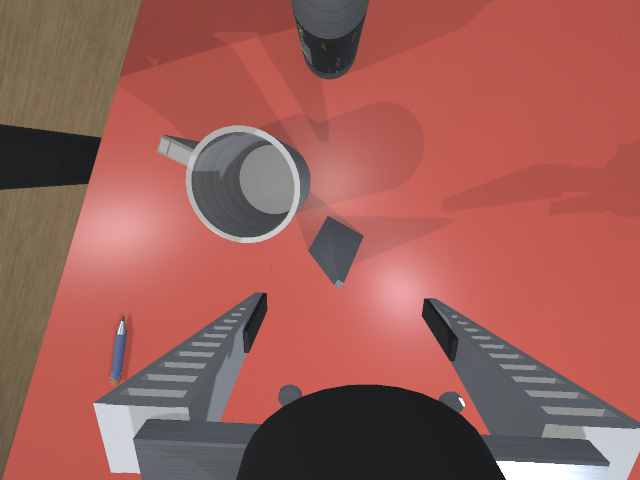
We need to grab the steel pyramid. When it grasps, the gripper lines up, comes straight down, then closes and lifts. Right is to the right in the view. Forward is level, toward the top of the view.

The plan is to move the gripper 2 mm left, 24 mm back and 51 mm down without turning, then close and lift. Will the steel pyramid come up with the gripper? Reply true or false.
false

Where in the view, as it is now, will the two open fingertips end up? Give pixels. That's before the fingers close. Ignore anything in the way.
[282, 297] and [392, 301]

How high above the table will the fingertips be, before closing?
79 mm
